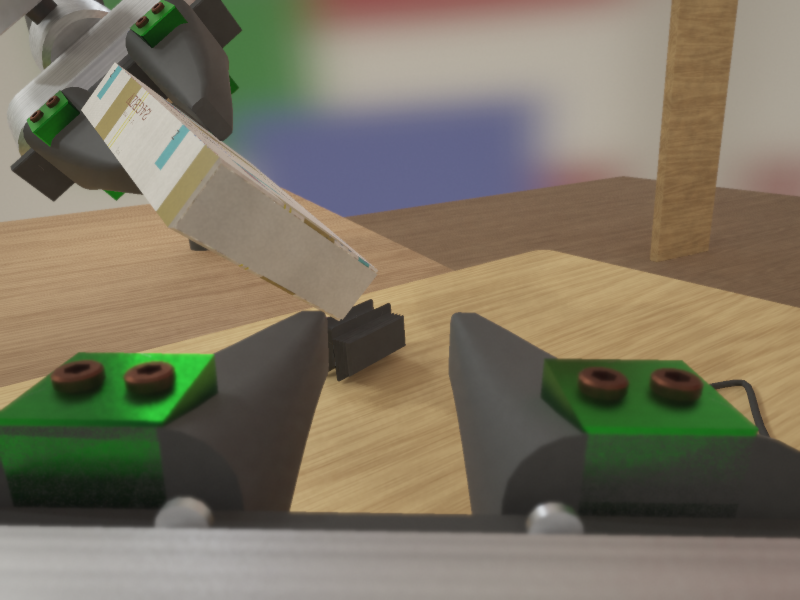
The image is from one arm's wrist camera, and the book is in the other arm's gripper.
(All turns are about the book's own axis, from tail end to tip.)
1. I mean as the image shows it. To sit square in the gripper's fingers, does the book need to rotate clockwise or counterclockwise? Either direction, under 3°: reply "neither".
Clockwise

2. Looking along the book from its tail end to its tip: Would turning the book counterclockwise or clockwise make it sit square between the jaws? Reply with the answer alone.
Counterclockwise
